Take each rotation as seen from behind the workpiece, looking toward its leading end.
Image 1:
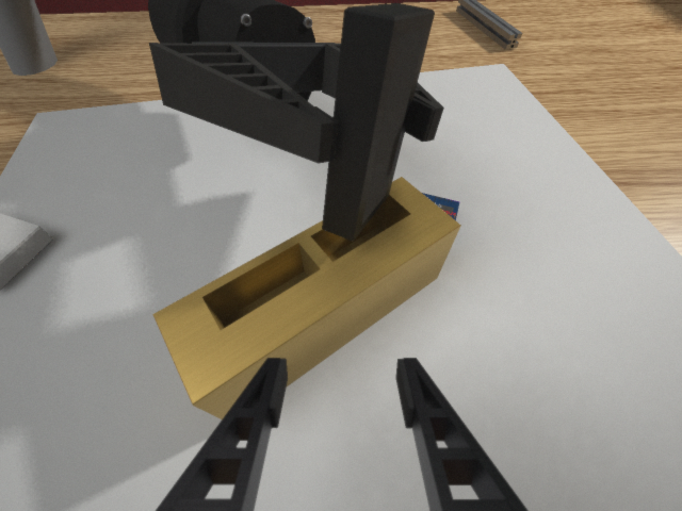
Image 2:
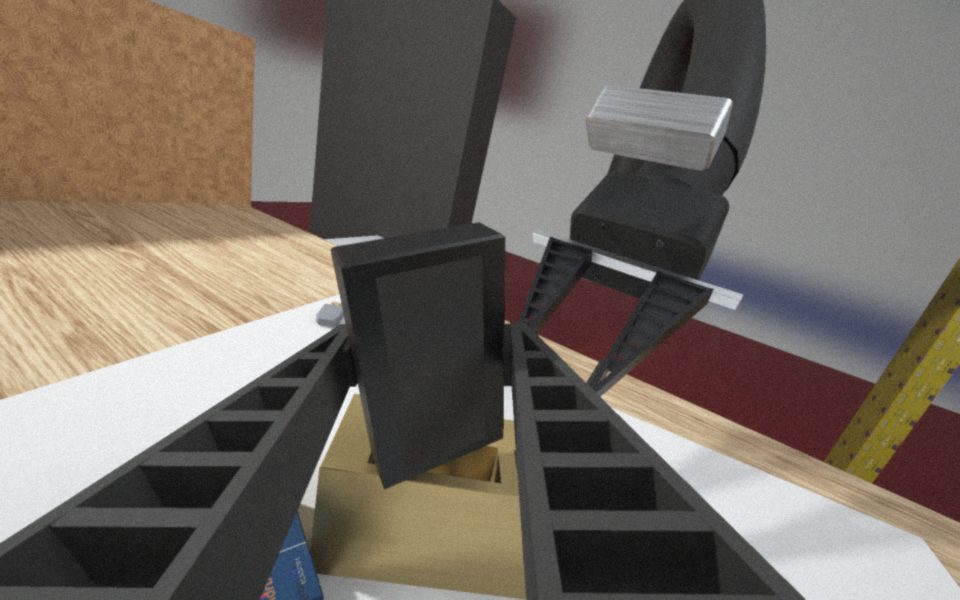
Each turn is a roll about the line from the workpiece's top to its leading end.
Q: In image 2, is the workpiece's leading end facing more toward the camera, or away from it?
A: Away
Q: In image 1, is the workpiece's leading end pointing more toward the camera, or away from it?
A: Away
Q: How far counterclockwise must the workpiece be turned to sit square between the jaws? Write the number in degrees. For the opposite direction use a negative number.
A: -29
